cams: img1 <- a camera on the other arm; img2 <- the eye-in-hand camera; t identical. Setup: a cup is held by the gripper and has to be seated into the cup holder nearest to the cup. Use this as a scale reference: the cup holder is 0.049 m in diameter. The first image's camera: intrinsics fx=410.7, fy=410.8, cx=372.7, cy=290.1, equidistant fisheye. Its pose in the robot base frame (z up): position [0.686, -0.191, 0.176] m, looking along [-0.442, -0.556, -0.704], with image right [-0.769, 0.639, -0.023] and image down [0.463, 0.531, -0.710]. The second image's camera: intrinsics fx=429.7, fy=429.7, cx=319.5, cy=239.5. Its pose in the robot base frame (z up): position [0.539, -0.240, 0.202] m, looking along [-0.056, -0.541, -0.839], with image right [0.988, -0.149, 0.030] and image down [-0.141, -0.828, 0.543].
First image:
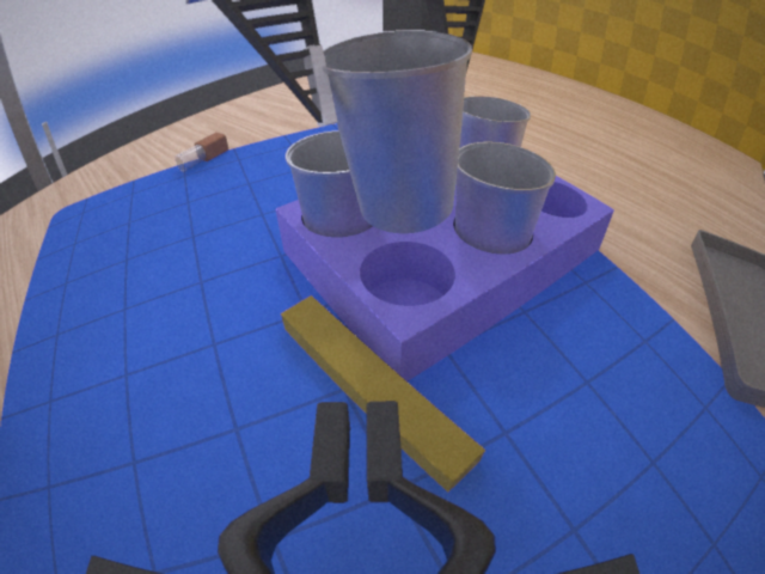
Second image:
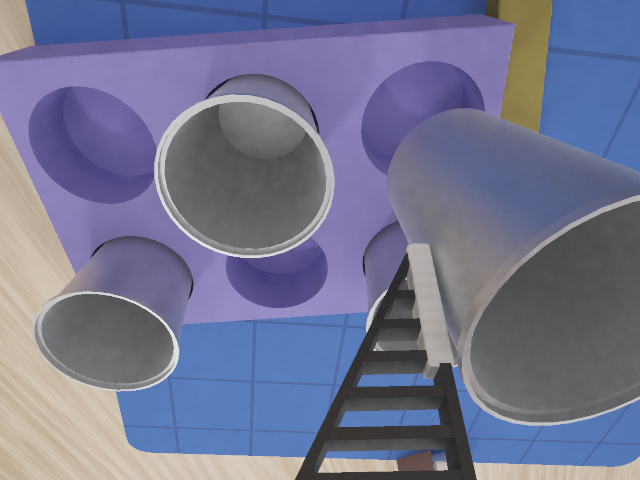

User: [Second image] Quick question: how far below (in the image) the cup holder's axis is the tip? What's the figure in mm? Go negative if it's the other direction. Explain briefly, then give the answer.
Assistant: Tip at (450, 174), cup holder at (422, 126)
Gap along the axis ≈ 39.6 mm
Pushed straight in, it lands at (422, 133)
Its miss has a component of 6.6 px down in the image
Scale that way ≈ 2.48 px/mm
Offset = 6.6 / 2.48 = 2.7 mm
Answer: 2.7
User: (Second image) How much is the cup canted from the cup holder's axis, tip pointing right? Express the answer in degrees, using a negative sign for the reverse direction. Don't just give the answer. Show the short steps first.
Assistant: Tip at (450, 174)
50 mm back along its center line: (540, 261)
If it were straight, that would be at (513, 266)
The difference has a component of 25.8 px right
At about 4.4 px/mm, that's 25.8 / 4.4 = 5.9 mm
Its tail end leans asin(5.9 / 50) = 7° that way, so its tip points left
Answer: -7
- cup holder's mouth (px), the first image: (407, 270)
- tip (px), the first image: (406, 202)
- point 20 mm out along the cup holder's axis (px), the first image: (408, 239)
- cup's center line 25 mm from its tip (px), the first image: (402, 155)
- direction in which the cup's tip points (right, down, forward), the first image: [0.11, 0.65, 0.75]
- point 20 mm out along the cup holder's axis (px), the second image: (435, 144)
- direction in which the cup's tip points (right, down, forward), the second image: [-0.15, -0.52, 0.84]
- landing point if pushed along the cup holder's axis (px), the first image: (404, 268)
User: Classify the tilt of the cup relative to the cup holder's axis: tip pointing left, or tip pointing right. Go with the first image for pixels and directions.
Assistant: right
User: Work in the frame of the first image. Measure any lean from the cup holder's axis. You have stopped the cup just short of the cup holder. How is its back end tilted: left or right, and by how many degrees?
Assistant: Left, 5°
